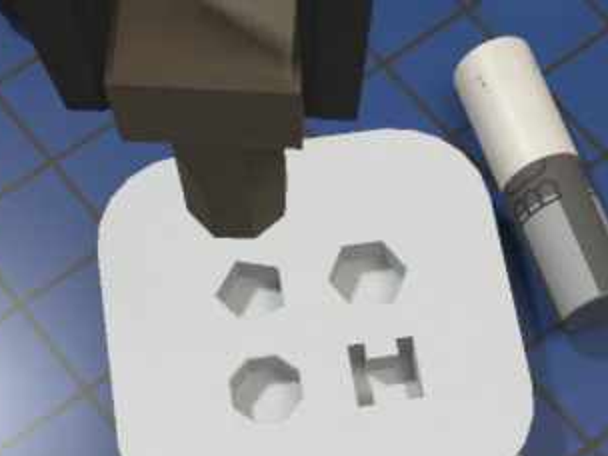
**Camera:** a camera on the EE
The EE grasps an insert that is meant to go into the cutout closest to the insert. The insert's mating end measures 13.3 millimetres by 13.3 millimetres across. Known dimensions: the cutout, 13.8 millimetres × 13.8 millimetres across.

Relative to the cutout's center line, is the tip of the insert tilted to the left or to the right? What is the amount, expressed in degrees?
1 degree left
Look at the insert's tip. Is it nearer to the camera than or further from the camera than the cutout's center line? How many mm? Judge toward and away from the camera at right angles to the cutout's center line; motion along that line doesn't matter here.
0.5 mm nearer
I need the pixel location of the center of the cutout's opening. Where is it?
(266, 388)
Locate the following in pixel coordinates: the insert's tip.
(237, 195)
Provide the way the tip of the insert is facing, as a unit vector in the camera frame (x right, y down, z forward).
[-0.05, 0.30, 0.95]
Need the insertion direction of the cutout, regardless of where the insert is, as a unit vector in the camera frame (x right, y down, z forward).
[-0.03, 0.29, 0.96]
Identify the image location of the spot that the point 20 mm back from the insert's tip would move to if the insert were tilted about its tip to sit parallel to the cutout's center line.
(221, 105)
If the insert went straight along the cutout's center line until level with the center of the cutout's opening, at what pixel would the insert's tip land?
(273, 389)
